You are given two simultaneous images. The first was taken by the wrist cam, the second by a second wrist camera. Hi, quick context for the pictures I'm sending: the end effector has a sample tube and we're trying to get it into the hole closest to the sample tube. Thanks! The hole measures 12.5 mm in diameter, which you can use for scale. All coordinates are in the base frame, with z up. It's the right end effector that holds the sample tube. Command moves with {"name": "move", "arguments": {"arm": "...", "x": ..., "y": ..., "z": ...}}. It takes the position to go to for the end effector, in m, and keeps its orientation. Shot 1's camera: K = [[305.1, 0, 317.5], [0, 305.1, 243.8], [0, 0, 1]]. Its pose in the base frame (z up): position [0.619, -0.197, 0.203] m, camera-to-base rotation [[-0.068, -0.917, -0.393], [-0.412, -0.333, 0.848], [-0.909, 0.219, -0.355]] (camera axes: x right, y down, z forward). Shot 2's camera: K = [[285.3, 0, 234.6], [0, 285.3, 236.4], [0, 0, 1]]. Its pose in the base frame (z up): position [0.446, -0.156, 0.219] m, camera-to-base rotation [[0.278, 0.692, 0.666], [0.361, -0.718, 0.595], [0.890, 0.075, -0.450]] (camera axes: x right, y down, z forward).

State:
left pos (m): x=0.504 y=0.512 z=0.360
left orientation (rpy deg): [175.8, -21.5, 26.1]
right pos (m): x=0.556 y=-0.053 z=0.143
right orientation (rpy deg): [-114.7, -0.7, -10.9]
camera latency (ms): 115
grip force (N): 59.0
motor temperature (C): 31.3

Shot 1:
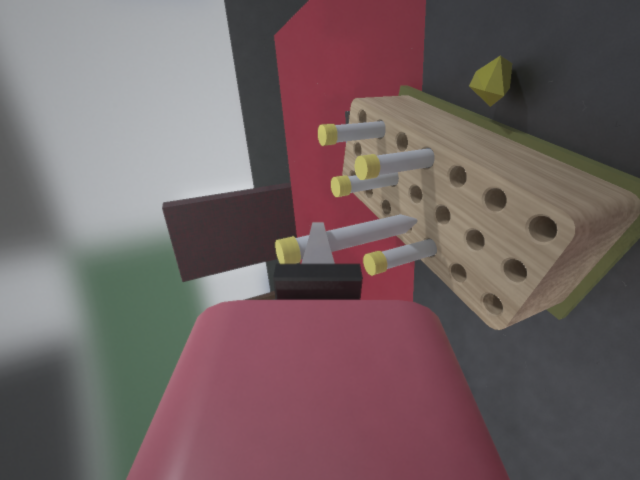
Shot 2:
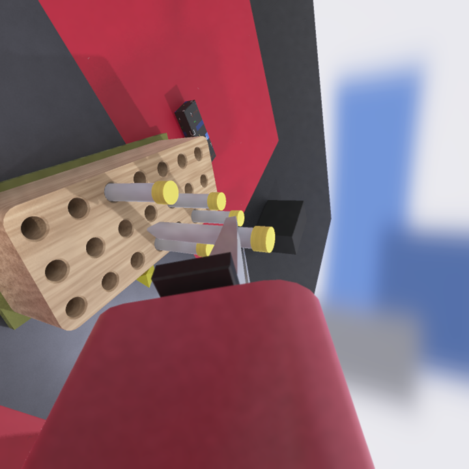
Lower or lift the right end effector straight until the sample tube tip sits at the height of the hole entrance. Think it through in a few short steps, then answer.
Now at x=0.556 y=-0.053 z=0.143
Move by x=0.000 y=0.000 z=-0.020
x: 0.556 + 0.000 = 0.556
y: -0.053 + 0.000 = -0.053
z: 0.143 - 0.020 = 0.123
=> {"name": "move", "arguments": {"arm": "right", "x": 0.556, "y": -0.053, "z": 0.123}}
